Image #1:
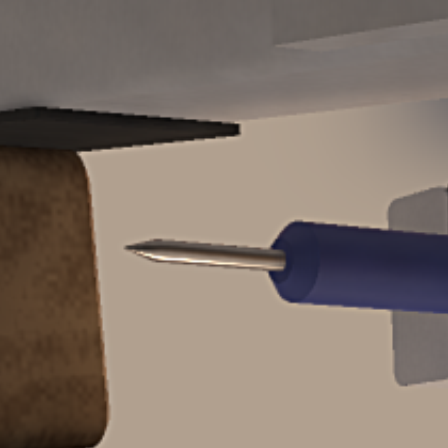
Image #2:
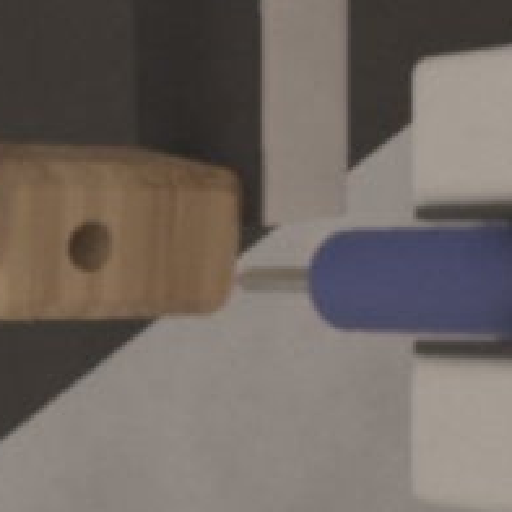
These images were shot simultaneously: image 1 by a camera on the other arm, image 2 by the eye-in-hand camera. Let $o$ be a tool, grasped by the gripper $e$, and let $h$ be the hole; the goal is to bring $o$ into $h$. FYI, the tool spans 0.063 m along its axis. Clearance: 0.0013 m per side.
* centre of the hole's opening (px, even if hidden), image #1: (67, 342)
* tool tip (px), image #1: (125, 247)
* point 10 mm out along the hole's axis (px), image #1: (144, 340)
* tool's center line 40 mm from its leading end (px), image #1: (431, 273)
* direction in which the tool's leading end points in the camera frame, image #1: [-0.89, -0.06, -0.44]
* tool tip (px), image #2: (232, 280)
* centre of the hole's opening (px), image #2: (90, 246)
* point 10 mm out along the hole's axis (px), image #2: (145, 263)
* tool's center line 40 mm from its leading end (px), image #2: (475, 280)
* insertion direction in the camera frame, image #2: [-0.64, -0.17, 0.75]
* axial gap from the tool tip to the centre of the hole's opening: 10 mm
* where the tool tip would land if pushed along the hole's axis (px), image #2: (177, 263)
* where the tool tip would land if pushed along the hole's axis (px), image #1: (48, 246)

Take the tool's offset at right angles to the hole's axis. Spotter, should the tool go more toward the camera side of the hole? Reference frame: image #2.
Yes

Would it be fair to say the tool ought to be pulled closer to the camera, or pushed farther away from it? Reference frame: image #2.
pulled

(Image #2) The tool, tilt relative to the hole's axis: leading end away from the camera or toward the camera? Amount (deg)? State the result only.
away, 7°

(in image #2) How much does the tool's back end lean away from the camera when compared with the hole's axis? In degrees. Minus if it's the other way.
-7

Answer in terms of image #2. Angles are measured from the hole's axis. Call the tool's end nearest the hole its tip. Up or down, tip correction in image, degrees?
Up 8°

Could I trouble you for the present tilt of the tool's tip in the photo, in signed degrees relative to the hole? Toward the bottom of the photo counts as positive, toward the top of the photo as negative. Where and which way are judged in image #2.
+8°
